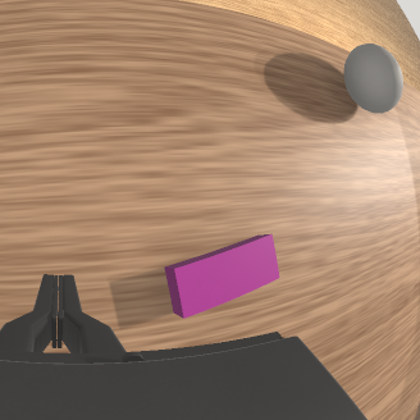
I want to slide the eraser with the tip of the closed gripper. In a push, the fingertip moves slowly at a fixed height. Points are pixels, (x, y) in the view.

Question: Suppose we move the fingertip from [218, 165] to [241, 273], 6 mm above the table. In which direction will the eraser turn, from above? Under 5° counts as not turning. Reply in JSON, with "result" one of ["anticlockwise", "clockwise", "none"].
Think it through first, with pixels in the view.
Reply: In the view, it goes mostly down.
The center of mass is at [226, 273].
The push's line passes right of the center of mass.
Pushing down, right of the center of mass, turns it clockwise.
Answer: {"result": "clockwise"}
